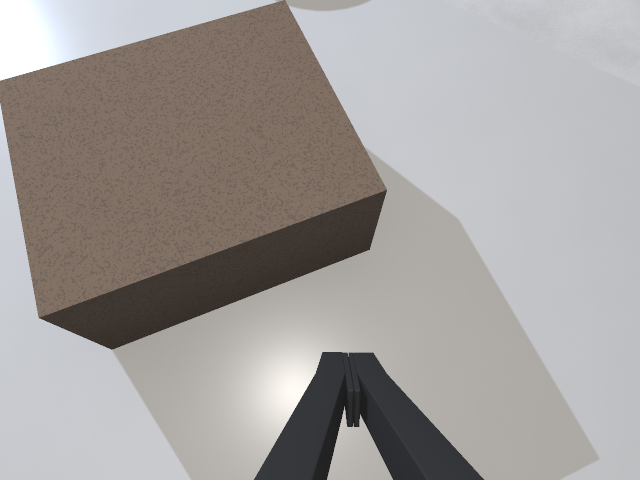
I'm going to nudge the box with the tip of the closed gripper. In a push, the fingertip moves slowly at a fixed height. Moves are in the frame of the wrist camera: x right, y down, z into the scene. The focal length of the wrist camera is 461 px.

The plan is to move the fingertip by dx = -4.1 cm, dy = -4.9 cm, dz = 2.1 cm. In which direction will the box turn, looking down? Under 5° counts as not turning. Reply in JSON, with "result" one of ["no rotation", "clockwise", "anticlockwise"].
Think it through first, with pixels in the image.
The push goes from (347, 367) to (231, 216).
In the image, it goes mostly up.
The center of mass is at (199, 173). Projected to the push's height, it's at (196, 167).
The push's line passes through the center of mass.
Pushing up, through the center of mass, slides it with almost no turn.
Answer: {"result": "no rotation"}

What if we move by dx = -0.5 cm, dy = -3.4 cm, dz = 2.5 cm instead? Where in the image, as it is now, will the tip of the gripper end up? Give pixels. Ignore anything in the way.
(330, 257)

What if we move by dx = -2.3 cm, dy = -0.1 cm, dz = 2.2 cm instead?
(280, 348)

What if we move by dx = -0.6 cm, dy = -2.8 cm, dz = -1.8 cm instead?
(329, 286)

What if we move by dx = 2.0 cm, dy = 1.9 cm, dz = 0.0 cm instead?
(411, 427)

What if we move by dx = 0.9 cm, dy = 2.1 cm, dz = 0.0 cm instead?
(375, 435)

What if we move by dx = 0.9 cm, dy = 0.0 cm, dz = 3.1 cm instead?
(366, 345)
